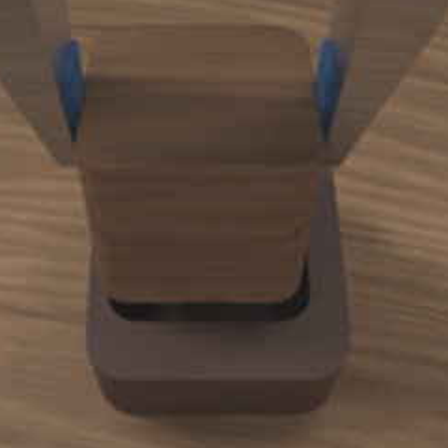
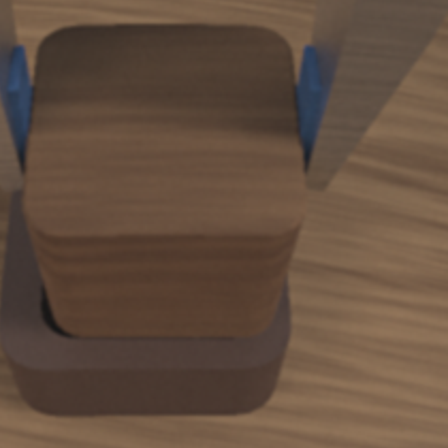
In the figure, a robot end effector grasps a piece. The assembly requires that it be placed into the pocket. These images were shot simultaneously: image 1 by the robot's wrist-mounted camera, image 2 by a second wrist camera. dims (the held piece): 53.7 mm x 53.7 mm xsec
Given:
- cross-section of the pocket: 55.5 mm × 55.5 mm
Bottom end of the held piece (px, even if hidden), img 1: (199, 225)
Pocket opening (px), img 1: (208, 234)
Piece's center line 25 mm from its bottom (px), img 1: (199, 162)
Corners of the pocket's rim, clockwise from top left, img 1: (115, 161), (298, 160), (312, 321), (105, 322)
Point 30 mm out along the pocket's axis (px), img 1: (209, 169)
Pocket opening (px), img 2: (154, 242)
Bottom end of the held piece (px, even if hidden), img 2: (164, 239)
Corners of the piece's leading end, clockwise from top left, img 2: (64, 155), (263, 155), (273, 336), (54, 336)
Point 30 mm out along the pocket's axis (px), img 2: (153, 166)
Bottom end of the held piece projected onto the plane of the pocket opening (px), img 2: (164, 246)
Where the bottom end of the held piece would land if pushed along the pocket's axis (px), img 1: (199, 231)
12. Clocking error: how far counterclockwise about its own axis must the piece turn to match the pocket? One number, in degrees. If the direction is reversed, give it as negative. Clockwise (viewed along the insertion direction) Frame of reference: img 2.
0
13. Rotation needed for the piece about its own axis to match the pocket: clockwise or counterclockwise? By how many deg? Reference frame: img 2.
0°
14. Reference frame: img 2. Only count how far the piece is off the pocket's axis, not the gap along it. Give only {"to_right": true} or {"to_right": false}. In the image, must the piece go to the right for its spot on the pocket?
{"to_right": false}
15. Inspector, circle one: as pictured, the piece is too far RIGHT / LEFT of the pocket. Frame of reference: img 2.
Right
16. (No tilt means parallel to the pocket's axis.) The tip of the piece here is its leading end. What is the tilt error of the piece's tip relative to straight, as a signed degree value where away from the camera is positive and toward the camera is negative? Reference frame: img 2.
+6°
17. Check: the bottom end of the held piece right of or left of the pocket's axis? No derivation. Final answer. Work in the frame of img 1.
Left
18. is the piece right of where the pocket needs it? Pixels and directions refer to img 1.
no
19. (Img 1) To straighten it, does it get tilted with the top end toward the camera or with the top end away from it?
Top toward
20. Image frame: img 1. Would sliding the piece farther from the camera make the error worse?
Yes
